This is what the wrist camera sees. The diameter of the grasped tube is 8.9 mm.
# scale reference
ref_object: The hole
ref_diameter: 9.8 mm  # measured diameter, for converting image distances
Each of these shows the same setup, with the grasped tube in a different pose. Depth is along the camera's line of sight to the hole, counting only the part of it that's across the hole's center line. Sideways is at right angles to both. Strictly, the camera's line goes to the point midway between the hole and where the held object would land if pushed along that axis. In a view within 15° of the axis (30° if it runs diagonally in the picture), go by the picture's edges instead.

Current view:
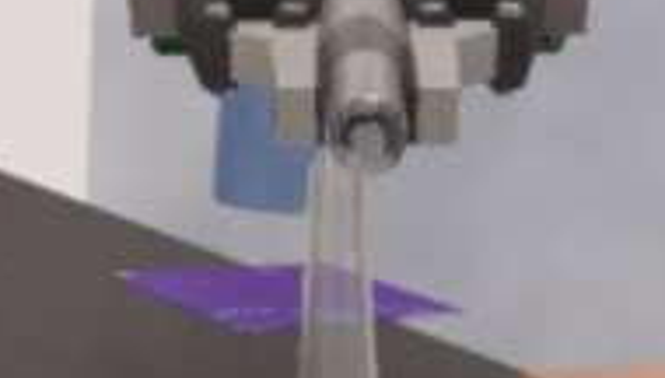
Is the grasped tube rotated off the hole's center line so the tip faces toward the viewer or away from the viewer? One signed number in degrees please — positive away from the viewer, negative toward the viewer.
0
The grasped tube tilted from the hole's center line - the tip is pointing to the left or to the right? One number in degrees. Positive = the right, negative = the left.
0
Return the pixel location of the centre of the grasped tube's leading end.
[336, 174]

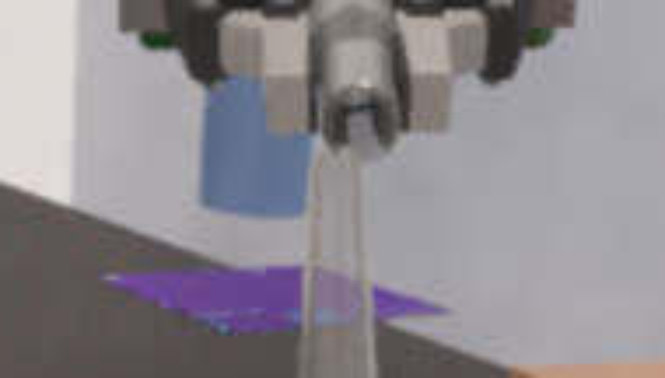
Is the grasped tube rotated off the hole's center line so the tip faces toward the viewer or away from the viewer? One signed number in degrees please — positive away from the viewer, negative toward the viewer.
0
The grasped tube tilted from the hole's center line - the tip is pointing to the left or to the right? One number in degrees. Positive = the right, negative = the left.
1
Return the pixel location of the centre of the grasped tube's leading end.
[336, 174]

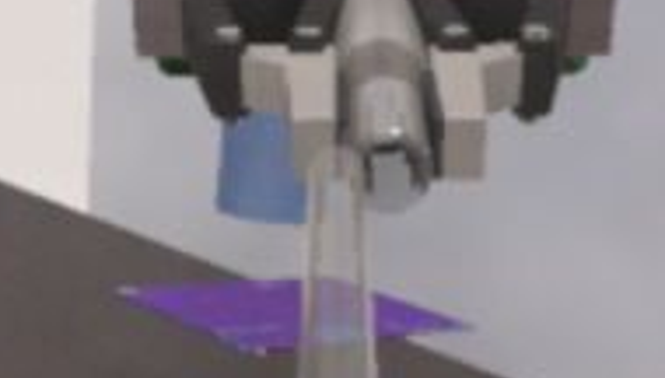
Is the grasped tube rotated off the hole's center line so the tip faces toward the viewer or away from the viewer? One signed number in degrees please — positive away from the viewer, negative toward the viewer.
0
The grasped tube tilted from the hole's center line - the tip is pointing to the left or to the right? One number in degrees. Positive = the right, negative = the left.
0
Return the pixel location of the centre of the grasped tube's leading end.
[336, 174]

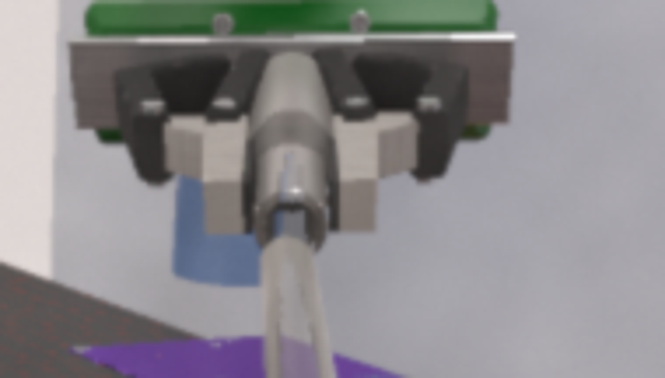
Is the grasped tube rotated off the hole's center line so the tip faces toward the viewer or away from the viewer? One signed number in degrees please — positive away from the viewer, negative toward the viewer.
4
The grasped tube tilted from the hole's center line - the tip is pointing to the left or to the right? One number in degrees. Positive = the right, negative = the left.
-2
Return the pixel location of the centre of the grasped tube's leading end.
[287, 263]

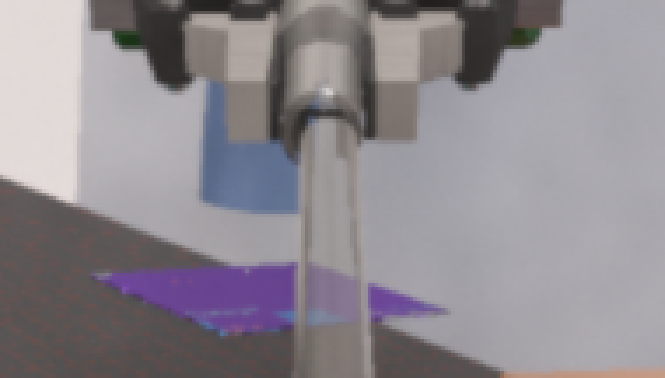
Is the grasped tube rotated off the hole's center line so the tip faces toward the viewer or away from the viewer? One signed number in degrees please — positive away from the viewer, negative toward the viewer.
-2
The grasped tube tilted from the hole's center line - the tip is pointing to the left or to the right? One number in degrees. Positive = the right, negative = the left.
-1
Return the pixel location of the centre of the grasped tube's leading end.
[329, 145]

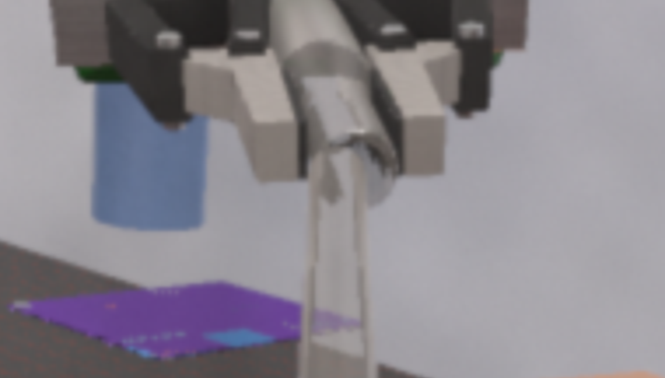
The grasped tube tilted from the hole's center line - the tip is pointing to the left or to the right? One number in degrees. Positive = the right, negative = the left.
6
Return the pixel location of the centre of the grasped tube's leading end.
[336, 174]
